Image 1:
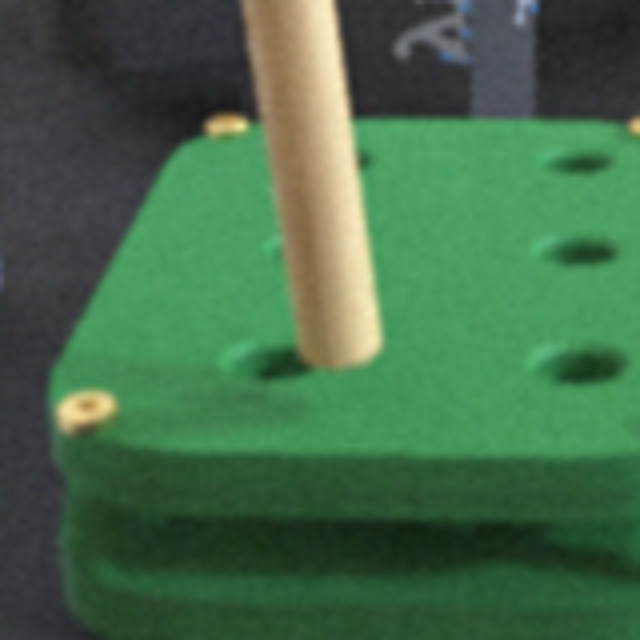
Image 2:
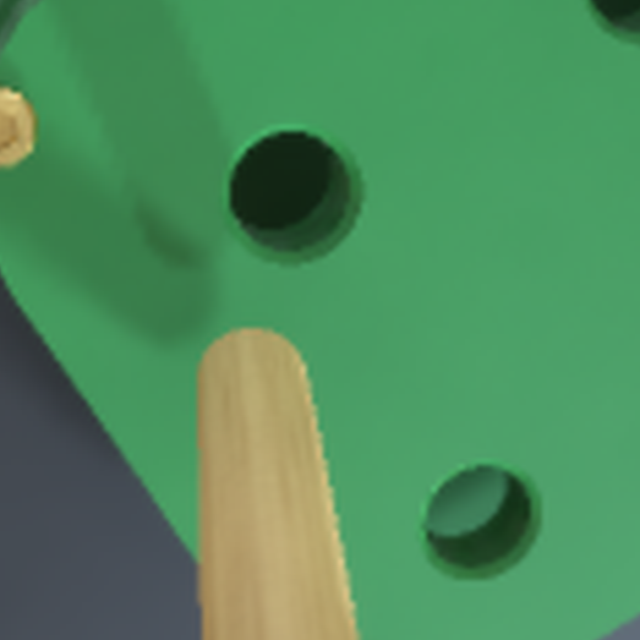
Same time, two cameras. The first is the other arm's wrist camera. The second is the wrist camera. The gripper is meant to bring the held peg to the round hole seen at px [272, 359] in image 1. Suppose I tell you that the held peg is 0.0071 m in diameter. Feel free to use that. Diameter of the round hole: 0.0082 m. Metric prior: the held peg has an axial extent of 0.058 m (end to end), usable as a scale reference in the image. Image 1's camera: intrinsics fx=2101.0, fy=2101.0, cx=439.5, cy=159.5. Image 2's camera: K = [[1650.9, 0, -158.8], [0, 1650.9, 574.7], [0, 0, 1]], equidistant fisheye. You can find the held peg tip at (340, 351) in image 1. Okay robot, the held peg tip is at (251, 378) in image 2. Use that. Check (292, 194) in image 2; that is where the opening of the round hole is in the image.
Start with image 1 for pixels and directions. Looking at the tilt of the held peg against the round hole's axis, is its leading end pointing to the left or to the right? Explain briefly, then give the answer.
Leading end at (340, 351)
30 mm back along its center line: (292, 37)
If it were straight, that would be at (330, 21)
The difference has a component of 38.4 px to the left
At about 12.14 px/mm, that's 38.4 / 12.14 = 3.2 mm
Its back end leans asin(3.2 / 30) = 6° that way, so its leading end points to the right
Answer: Right

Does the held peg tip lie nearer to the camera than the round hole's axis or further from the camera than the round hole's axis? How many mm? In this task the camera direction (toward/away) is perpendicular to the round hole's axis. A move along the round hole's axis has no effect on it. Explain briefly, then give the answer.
Image 1: leading end at (340, 351), round hole at (272, 359)
Image 2: leading end at (251, 378), round hole at (292, 194)
Let g be the gap along the axis, d the offset away from image 1's camera, and s the offset to the right in image 1
s ≈ 6.1 mm
In image 1 it looks 0.4 mm out along the axis: 0.91 g + 0.41 d - 0.01 s = 0.4
In image 2 it looks -9.7 mm across the axis (right is positive): 1.0 d - 0.03 s = -9.7
Solving: g = 4.8 mm, d = -9.5 mm
Answer: Nearer, 9.5 mm

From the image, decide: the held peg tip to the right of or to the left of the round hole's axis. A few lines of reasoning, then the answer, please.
Leading end at (340, 351), round hole at (272, 359)
Gap along the axis ≈ 4.8 mm
Pushed straight in, it lands at (342, 400)
Its miss has a component of 67.8 px to the right
Scale that way ≈ 11.05 px/mm
Offset = 67.8 / 11.05 = 6.1 mm
Answer: Right

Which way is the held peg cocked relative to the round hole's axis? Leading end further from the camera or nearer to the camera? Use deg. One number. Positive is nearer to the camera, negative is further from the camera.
-6
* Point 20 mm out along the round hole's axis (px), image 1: (264, 155)
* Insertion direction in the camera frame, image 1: [0.01, 0.94, 0.33]
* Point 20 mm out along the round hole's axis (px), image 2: (373, 287)
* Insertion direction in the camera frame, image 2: [0.04, -0.46, 0.89]
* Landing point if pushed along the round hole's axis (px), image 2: (237, 353)
